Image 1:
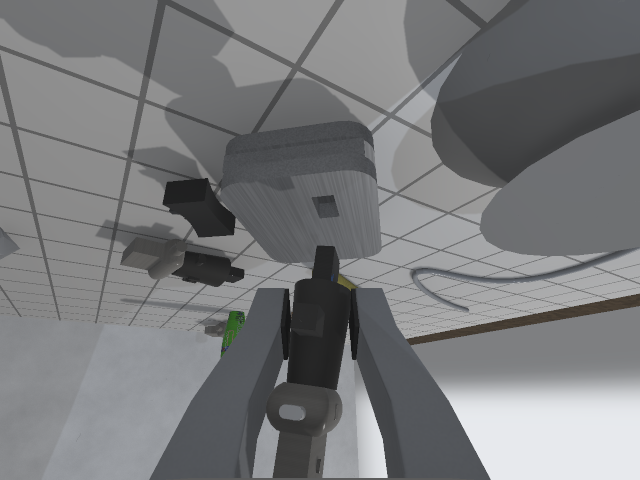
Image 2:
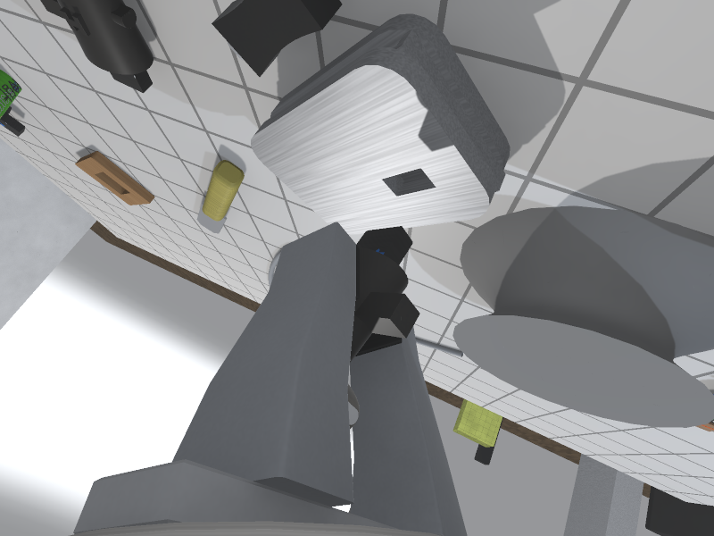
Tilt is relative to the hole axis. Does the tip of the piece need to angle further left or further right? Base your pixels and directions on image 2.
Further left

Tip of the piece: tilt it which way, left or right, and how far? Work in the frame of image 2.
6° to the left

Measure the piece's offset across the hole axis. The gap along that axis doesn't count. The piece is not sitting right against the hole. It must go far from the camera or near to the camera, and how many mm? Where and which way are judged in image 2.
Far from the camera, by 1.4 mm.

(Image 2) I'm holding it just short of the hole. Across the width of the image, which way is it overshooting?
To the right.

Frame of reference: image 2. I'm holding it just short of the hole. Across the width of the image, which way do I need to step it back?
To the left.

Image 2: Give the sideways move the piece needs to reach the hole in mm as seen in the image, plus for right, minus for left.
-2.4 mm

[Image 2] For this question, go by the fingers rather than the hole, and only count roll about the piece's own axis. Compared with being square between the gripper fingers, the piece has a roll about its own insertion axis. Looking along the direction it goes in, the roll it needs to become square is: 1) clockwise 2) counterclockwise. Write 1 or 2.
1

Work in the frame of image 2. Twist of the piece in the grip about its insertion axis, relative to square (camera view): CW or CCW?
CCW

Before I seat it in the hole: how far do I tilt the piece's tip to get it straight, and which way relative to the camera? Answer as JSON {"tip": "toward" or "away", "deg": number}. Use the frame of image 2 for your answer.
{"tip": "toward", "deg": 5}

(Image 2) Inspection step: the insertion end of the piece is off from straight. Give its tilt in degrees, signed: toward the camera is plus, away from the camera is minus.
-5°
